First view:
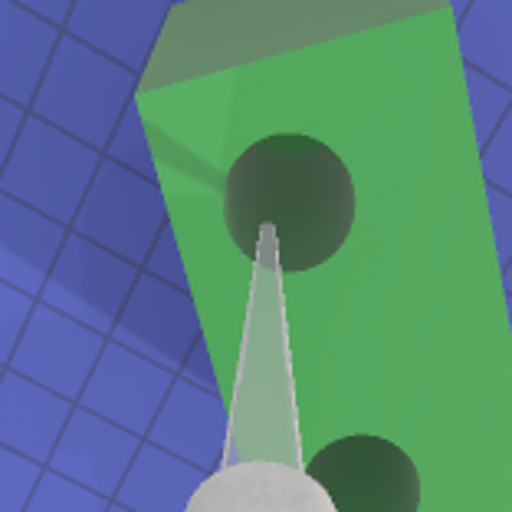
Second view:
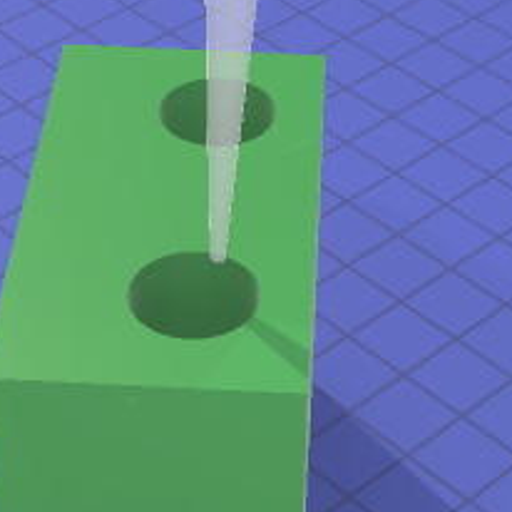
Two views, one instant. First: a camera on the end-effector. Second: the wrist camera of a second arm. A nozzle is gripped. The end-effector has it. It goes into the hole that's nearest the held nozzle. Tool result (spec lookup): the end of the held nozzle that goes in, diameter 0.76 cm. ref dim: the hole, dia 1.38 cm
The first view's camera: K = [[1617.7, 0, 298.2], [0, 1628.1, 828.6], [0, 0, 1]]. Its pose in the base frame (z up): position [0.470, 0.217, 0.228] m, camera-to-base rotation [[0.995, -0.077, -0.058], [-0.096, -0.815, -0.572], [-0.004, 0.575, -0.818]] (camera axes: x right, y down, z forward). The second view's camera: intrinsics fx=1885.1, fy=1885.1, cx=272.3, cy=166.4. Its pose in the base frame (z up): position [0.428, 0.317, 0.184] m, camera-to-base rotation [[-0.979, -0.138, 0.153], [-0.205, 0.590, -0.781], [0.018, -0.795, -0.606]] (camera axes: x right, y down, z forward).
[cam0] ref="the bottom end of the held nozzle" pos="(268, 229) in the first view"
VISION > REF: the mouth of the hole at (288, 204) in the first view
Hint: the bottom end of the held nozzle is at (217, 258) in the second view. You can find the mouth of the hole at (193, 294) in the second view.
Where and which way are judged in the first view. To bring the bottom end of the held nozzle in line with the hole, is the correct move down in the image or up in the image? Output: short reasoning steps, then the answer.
Tip at (268, 229), hole at (288, 204)
Gap along the axis ≈ 4.3 mm
Pushed straight in, it lands at (268, 218)
Its miss has a component of 13.8 px down in the image
Scale that way ≈ 10.1 px/mm
Offset = 13.8 / 10.1 = 1.4 mm
So: up
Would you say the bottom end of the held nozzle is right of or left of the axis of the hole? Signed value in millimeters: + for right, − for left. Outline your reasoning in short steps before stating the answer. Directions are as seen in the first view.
Tip at (268, 229), hole at (288, 204)
Gap along the axis ≈ 4.3 mm
Pushed straight in, it lands at (268, 218)
Its miss has a component of 20.2 px left
Scale that way ≈ 9.68 px/mm
Offset = 20.2 / 9.68 = 2.1 mm
So: -2.1
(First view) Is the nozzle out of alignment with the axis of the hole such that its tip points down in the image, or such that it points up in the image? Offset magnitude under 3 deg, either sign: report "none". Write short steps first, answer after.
Tip at (268, 229)
30 mm back along its center line: (264, 379)
If it were straight, that would be at (261, 325)
The difference has a component of 55.9 px down in the image
At about 11.39 px/mm, that's 55.9 / 11.39 = 4.9 mm
Its rear end leans asin(4.9 / 30) = 9° that way, so its tip points up in the image
So: up
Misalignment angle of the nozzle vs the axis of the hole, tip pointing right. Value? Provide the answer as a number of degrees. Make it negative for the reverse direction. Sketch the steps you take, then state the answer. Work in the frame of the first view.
Tip at (268, 229)
30 mm back along its center line: (264, 379)
If it were straight, that would be at (261, 325)
The difference has a component of 2.4 px right
At about 11.47 px/mm, that's 2.4 / 11.47 = 0.2 mm
Its rear end leans asin(0.2 / 30) = 0° that way
So: 0
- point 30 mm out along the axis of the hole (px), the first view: (285, 293)
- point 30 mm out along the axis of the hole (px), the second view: (191, 52)
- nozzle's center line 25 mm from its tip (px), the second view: (229, 35)
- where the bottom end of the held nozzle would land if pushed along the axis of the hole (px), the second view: (217, 290)
